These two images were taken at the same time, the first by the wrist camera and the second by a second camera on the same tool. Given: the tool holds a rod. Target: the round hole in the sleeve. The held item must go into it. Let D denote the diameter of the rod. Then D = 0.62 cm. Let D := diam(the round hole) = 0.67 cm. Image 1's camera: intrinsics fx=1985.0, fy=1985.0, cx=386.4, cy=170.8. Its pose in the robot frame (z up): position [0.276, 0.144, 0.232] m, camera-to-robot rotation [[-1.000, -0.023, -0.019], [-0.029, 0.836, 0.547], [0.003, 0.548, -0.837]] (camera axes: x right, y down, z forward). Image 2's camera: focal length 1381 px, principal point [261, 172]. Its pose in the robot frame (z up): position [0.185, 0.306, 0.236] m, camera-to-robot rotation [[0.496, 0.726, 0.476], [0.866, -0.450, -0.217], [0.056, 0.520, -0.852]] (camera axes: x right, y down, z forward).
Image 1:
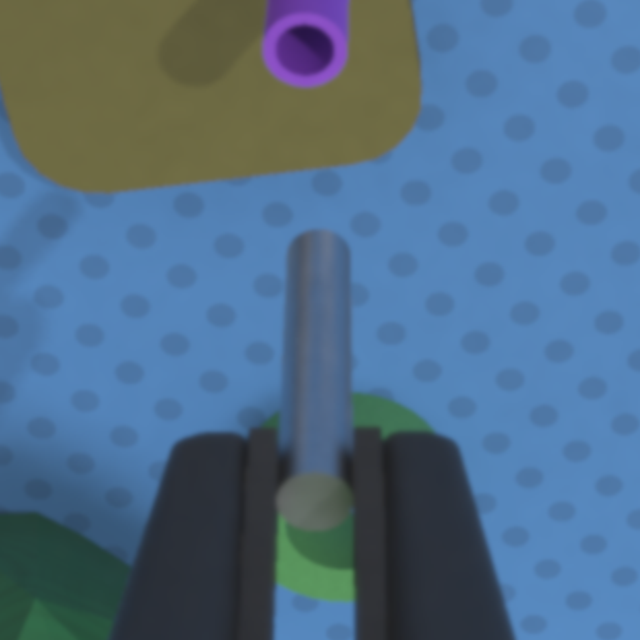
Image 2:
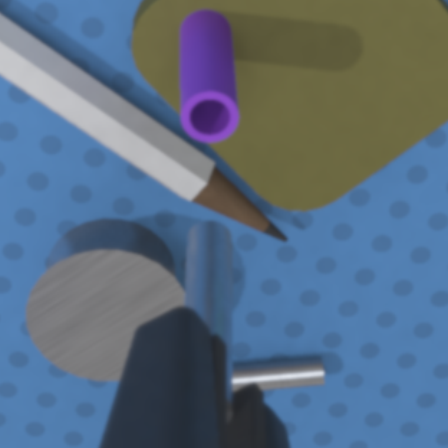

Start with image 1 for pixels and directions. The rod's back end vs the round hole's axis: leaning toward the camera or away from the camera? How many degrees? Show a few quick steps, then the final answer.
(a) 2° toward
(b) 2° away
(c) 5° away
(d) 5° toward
If it were straight, the rod would be seen about 36° from end-on
It's seen about 34° from end-on
Its back end leans 36 - 34 = 2° toward the camera, so its tip points away from the camera
Final answer: a
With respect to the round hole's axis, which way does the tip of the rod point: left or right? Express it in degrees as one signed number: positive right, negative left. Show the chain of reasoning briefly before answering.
Tip at [318, 256]
30 mm back along its center line: [315, 458]
If it were straight, that would be at [309, 466]
The difference has a component of 5.6 px right
At about 12.07 px/mm, that's 5.6 / 12.07 = 0.5 mm
Its back end leans asin(0.5 / 30) = 1° that way, so its tip points left
Final answer: -1
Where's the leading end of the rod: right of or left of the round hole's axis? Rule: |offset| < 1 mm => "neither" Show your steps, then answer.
Tip at [318, 256], round hole at [304, 50]
Gap along the axis ≈ 38.8 mm
Pushed straight in, it lands at [327, 54]
Its miss has a component of 22.8 px right
Scale that way ≈ 8.94 px/mm
Offset = 22.8 / 8.94 = 2.6 mm
Final answer: Right
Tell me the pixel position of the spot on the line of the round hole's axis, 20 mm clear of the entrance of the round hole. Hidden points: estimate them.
[298, 146]
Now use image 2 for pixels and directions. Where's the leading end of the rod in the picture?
[209, 239]
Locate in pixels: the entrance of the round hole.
[209, 117]
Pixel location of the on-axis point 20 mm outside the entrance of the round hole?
[213, 181]
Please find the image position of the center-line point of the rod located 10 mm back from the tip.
[208, 281]
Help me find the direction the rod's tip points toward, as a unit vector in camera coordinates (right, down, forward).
[-0.02, -0.52, 0.85]
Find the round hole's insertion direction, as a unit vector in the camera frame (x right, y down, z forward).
[-0.06, -0.52, 0.85]
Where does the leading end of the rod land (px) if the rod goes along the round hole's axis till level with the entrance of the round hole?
[204, 104]
